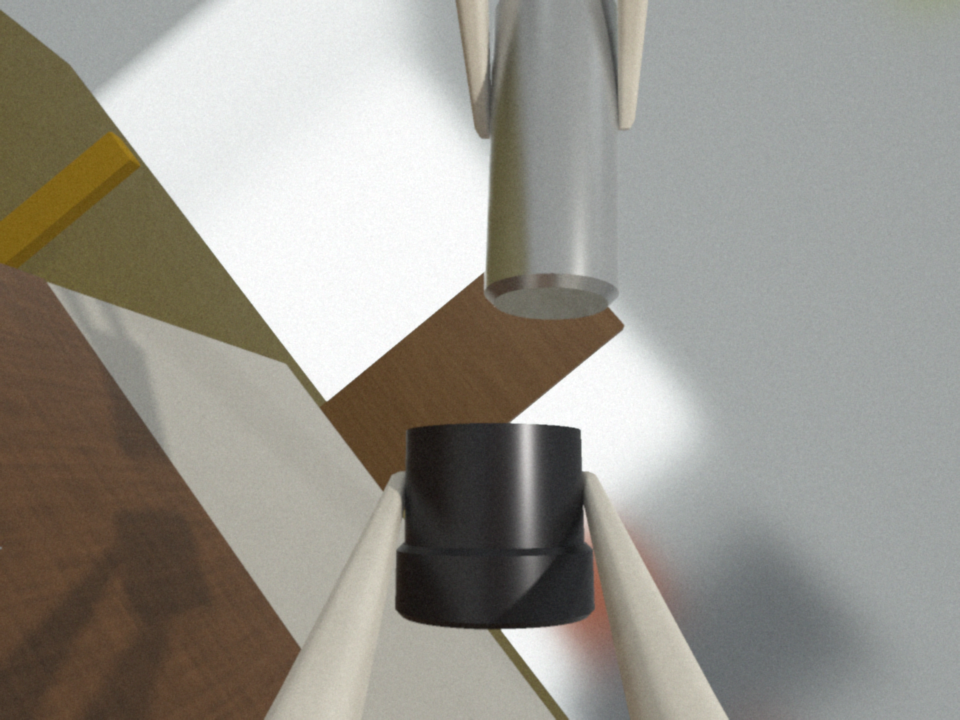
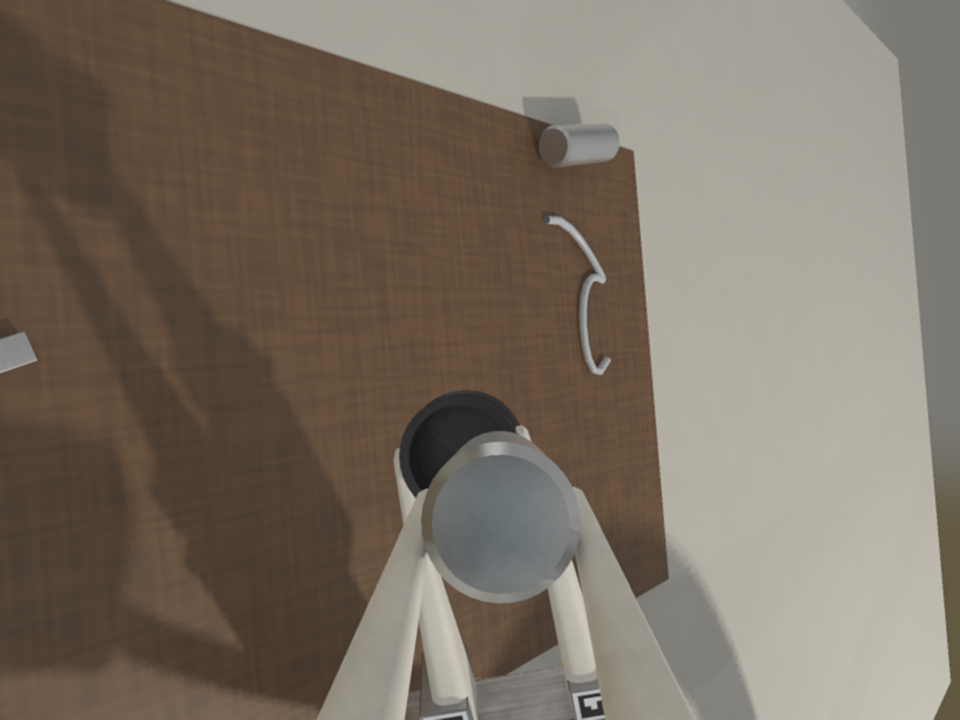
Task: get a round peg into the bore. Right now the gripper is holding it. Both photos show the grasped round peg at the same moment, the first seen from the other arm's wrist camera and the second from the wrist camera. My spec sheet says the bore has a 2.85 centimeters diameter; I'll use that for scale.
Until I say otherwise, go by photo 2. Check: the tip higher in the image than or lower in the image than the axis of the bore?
lower
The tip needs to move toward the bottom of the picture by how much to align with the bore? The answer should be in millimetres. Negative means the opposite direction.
-4.4
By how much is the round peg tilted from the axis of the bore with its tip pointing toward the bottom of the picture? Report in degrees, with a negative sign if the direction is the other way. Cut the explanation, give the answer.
2
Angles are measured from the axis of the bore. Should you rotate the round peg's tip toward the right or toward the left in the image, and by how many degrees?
Toward the right, 2°
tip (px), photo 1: [550, 304]
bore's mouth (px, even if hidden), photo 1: [493, 431]
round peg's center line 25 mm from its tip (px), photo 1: [552, 183]
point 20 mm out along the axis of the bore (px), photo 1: [493, 331]
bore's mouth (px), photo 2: [459, 456]
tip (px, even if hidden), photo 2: [499, 483]
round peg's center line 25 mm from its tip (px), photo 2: [500, 495]
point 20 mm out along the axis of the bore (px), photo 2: [452, 463]
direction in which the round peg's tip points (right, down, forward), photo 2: [0.03, 0.07, 1.00]
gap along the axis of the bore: 23.6 mm
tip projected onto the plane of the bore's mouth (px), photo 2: [502, 472]
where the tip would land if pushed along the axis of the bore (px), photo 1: [553, 428]
